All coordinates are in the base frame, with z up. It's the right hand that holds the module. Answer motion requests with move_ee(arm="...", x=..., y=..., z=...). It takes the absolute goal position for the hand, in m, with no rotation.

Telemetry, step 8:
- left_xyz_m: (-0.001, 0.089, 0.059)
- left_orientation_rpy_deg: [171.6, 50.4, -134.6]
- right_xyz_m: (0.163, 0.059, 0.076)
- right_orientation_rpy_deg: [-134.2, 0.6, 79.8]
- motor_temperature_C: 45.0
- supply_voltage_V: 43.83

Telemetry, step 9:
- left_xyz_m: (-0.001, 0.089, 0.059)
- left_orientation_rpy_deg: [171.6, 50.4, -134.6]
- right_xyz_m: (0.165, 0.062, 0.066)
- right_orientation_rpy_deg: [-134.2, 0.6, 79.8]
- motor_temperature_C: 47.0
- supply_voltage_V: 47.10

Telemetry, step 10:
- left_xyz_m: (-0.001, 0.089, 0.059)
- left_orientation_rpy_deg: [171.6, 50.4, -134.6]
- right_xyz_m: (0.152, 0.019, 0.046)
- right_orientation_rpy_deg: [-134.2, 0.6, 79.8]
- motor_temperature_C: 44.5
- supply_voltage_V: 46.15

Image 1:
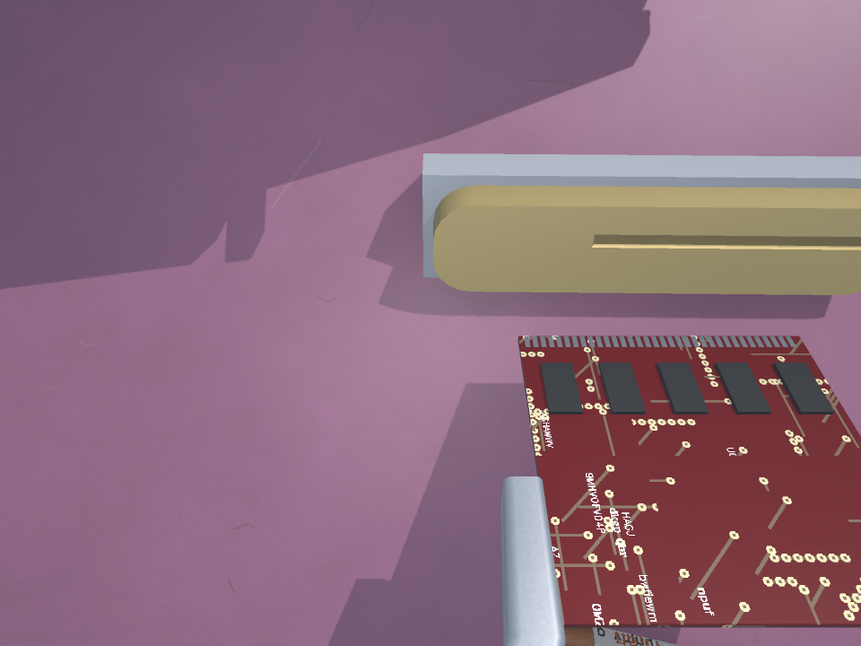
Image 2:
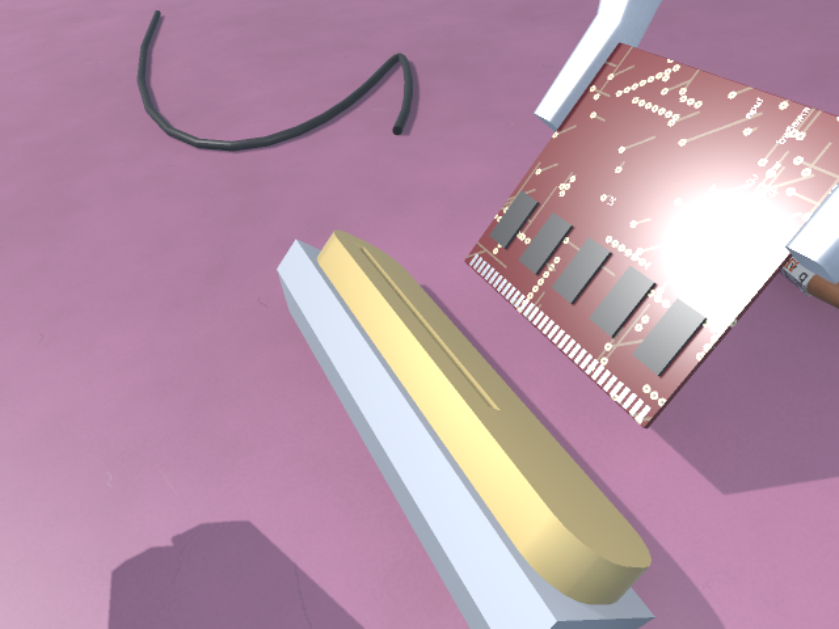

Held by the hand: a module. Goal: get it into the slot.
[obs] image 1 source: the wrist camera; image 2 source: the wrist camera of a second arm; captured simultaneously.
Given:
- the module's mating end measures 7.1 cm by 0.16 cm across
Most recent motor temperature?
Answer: 44.5 C

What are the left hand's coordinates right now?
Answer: (-0.001, 0.089, 0.059)
